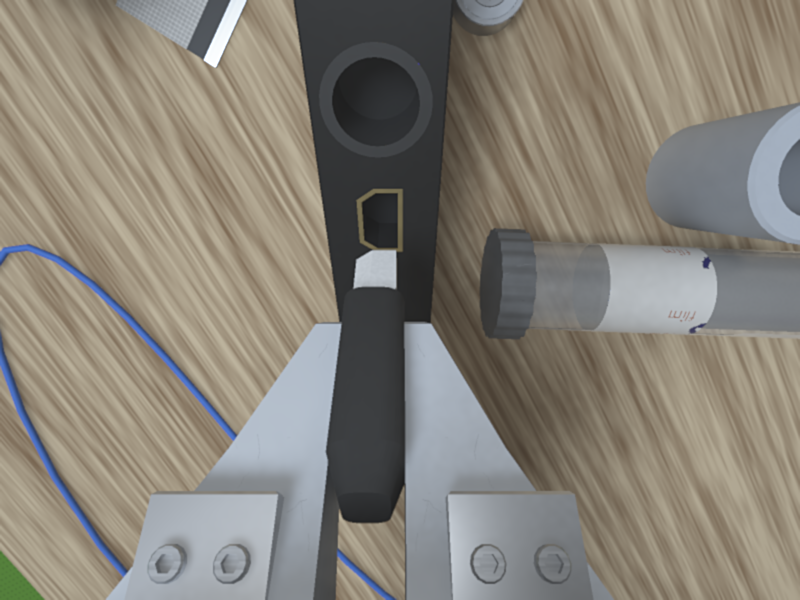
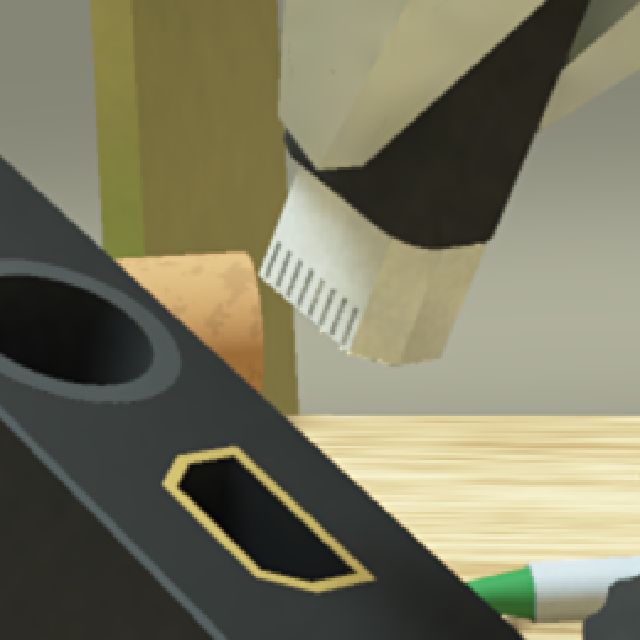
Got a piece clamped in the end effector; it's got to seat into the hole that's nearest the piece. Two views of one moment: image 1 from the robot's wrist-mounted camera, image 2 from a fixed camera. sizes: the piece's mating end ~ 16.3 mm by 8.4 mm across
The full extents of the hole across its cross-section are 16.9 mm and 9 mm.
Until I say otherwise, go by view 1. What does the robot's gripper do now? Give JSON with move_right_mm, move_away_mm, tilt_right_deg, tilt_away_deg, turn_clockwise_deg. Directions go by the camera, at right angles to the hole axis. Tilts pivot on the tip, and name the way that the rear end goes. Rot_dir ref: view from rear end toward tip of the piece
{"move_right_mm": 0.0, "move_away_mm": 0.0, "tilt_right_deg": 0, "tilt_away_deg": 0, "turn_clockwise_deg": 0}
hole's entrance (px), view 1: x=380, y=222
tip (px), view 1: x=377, y=278
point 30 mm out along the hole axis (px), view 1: x=375, y=306
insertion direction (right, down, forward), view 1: [0.00, -0.71, 0.71]
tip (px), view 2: x=338, y=310
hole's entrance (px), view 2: x=256, y=520
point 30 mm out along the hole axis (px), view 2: x=372, y=222
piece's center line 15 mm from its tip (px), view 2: x=399, y=154
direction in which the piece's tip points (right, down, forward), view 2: [-0.27, 0.87, 0.41]
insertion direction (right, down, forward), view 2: [-0.27, 0.87, 0.41]
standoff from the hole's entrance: 21.4 mm
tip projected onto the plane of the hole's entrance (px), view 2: x=256, y=520
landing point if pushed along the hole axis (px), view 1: x=380, y=222
